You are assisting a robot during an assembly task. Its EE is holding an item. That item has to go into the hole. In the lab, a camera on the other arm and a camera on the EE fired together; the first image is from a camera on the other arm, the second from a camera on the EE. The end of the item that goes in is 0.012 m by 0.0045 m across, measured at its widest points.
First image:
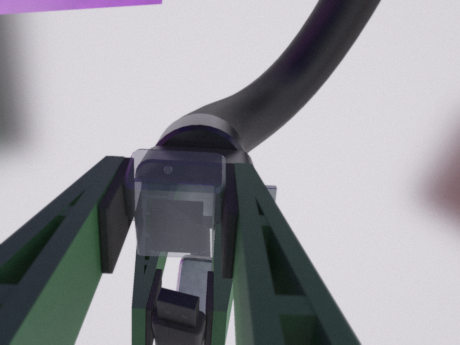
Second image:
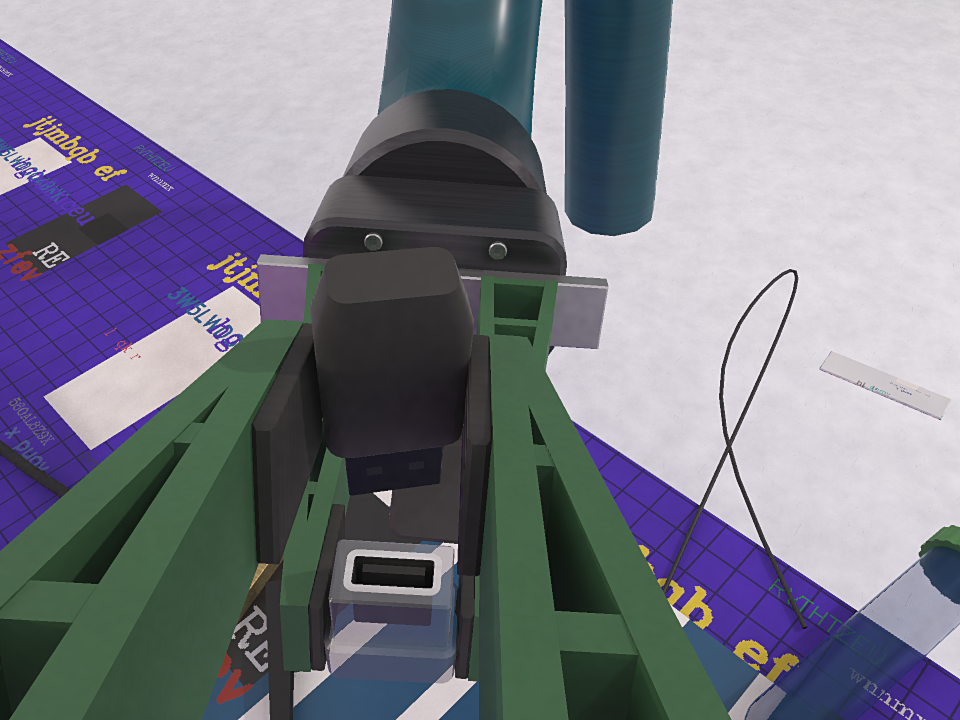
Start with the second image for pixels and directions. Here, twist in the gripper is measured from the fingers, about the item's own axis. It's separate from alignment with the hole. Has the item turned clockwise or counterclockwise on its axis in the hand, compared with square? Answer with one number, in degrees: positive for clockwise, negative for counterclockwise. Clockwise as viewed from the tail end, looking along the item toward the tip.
-13

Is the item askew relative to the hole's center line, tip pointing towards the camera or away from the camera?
away

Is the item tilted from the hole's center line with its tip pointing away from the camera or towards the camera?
away

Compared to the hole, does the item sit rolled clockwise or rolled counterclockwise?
counterclockwise

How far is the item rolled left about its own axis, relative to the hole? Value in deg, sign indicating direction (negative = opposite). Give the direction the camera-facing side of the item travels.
-13
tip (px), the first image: (177, 298)
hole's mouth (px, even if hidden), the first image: (177, 241)
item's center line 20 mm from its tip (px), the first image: (179, 328)
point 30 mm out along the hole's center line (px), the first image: (177, 308)
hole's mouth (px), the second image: (393, 572)
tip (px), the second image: (393, 475)
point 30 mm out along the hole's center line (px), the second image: (392, 451)
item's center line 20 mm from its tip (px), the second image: (392, 386)
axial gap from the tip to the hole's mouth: 0.0246 m
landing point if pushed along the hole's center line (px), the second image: (394, 571)
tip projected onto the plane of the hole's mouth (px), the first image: (177, 241)
